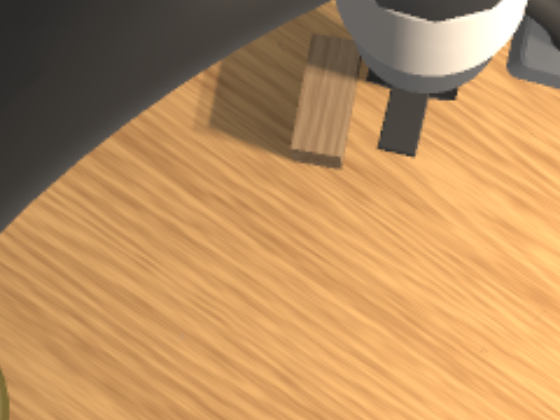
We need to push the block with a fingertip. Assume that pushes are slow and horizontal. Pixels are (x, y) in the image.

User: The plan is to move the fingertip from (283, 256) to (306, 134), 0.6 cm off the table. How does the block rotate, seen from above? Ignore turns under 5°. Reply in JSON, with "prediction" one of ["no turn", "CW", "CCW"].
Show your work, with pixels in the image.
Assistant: In the image, it goes mostly up.
The center of mass is at (326, 102). Projected to the push's height, it's at (327, 106).
The push's line passes left of the center of mass.
Pushing up, left of the center of mass, turns it clockwise.
Answer: {"prediction": "CW"}
